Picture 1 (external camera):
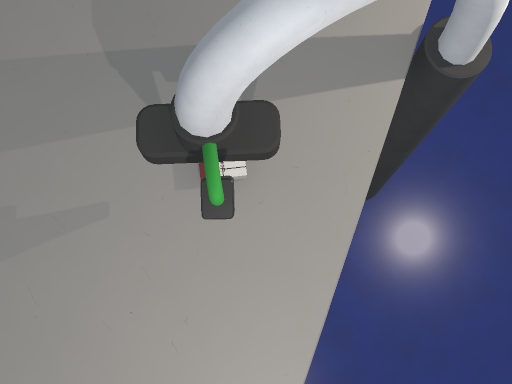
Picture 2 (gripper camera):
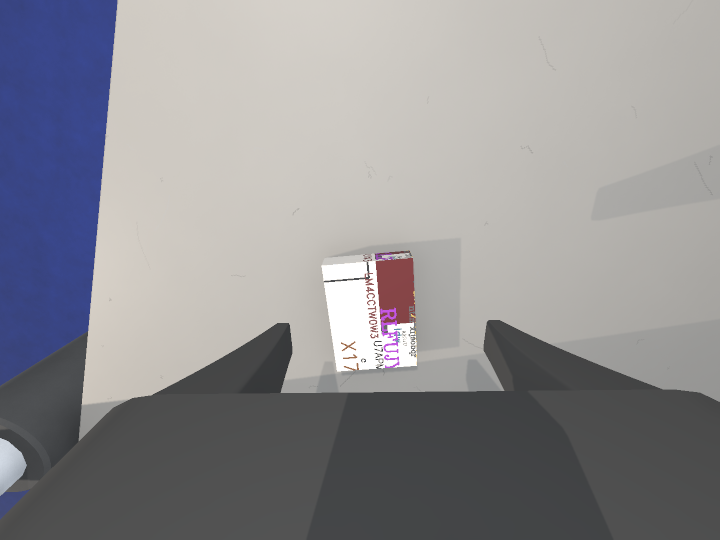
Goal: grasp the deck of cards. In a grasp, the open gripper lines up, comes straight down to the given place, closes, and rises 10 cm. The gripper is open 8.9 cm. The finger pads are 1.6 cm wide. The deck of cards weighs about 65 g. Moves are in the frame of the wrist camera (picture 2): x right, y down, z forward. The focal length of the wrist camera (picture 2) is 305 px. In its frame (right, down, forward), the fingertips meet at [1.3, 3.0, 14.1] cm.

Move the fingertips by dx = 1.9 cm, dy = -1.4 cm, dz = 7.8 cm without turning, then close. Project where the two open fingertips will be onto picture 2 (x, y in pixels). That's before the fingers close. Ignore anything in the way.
[342, 293] and [466, 291]

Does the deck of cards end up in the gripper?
No

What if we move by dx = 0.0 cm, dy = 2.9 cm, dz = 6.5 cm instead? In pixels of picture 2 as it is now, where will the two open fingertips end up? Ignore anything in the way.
[312, 359] and [445, 357]

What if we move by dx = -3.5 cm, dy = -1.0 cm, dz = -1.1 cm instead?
[203, 318] and [412, 315]

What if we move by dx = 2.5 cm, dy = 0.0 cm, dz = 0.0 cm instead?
[346, 337] and [540, 334]

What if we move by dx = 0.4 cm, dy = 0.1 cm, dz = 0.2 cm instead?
[300, 338] and [492, 336]
